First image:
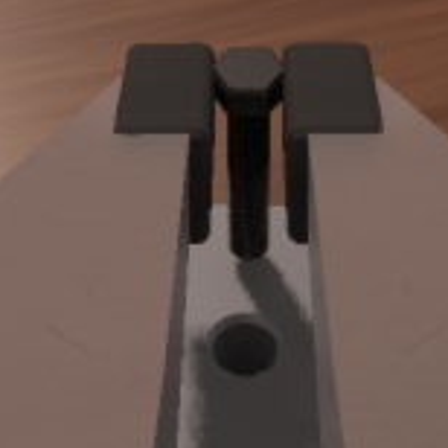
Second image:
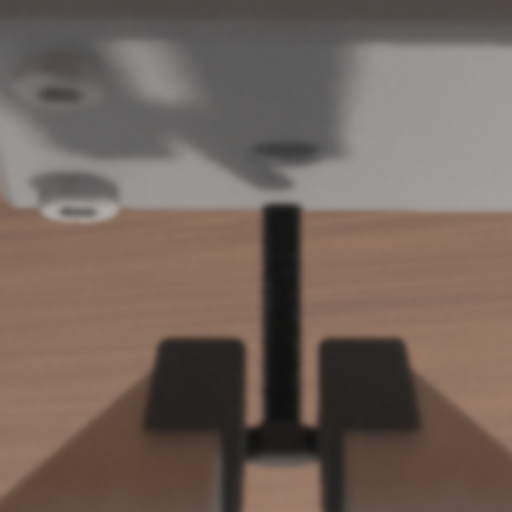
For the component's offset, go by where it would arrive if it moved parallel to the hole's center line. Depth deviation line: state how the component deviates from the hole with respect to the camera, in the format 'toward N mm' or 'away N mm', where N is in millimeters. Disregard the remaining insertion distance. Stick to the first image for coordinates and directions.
away 7.8 mm

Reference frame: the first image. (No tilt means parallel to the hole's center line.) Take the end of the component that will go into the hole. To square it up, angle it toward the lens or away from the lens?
Away from the lens

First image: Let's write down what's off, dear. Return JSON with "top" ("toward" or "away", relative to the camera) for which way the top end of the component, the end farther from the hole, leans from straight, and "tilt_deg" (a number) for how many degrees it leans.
{"top": "away", "tilt_deg": 2}
